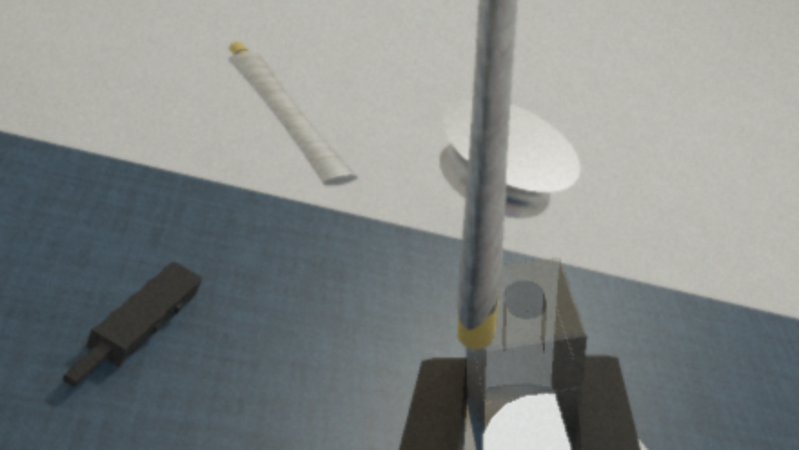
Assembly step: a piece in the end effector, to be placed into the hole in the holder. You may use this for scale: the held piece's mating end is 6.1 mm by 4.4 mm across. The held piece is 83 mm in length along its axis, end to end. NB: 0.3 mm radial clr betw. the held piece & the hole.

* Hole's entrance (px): (525, 299)
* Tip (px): (476, 330)
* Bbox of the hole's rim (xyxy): [504, 280, 546, 319]
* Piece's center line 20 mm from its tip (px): (485, 201)
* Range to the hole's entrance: 13.4 cm
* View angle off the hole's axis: 46 deg
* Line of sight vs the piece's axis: 42 deg
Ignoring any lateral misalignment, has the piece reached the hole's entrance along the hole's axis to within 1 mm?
Yes
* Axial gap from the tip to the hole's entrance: 0.7 mm
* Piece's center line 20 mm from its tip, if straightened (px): (479, 196)
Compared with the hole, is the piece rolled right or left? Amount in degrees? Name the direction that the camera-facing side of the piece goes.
19 deg left
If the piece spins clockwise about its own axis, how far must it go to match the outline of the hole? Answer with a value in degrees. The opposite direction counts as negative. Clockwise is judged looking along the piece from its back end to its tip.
-19
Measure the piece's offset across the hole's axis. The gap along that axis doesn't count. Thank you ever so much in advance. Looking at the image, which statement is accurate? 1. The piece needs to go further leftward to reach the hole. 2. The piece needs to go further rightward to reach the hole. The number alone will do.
2
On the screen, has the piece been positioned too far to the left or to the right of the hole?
It has been positioned too far to the left.
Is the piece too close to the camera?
Yes.
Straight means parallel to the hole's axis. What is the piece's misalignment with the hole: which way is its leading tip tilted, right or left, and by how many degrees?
Left, 2 degrees
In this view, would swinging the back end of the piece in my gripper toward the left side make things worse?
No
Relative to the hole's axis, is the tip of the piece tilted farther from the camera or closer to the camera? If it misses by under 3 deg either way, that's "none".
none
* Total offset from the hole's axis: 8.3 mm
